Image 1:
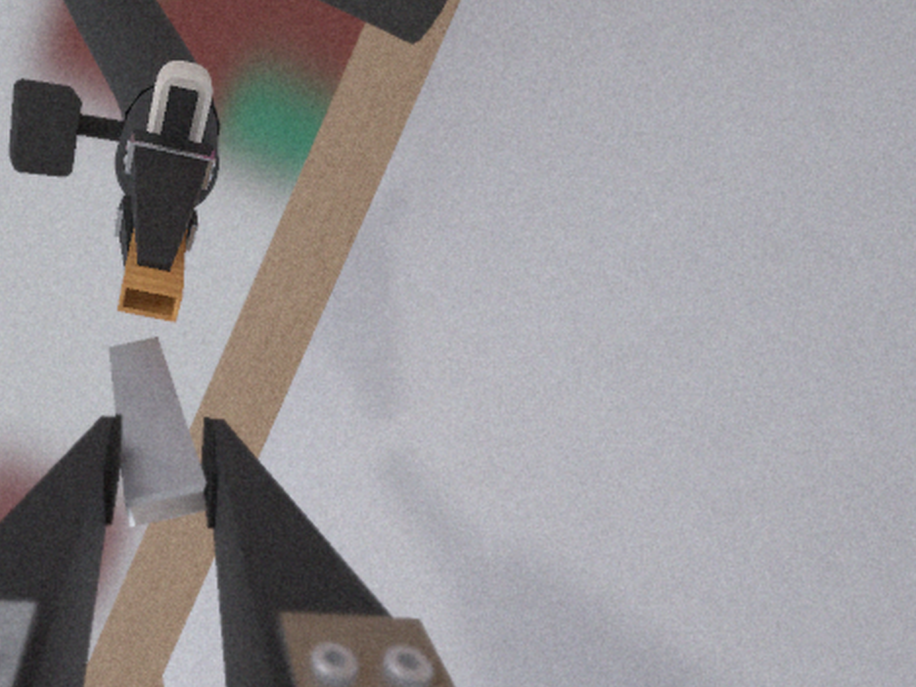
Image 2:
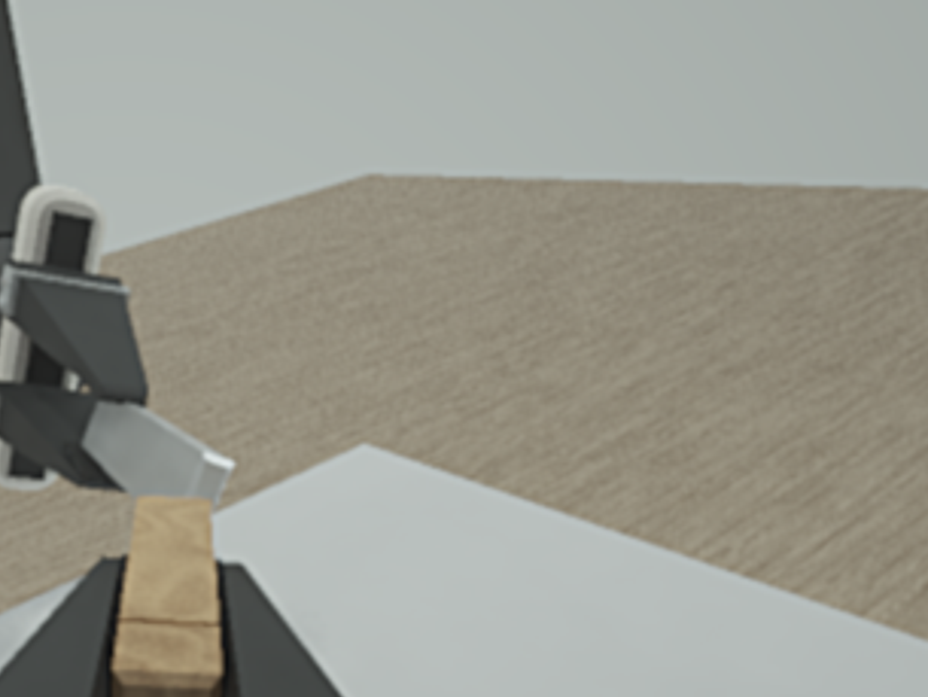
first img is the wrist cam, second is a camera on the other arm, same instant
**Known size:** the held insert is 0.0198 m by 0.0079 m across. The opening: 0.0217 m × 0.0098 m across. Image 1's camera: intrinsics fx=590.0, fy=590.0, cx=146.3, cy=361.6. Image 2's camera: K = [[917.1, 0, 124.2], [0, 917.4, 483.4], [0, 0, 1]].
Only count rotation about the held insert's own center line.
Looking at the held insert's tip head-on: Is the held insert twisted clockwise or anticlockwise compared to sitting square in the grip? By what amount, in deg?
Clockwise, 12°
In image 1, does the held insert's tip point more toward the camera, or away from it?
Away
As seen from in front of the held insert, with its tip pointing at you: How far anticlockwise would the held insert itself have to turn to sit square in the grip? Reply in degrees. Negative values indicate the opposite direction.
12
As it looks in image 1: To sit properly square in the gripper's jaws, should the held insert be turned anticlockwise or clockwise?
Clockwise
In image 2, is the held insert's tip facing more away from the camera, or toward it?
Toward
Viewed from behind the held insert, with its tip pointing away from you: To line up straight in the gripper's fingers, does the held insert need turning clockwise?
Yes
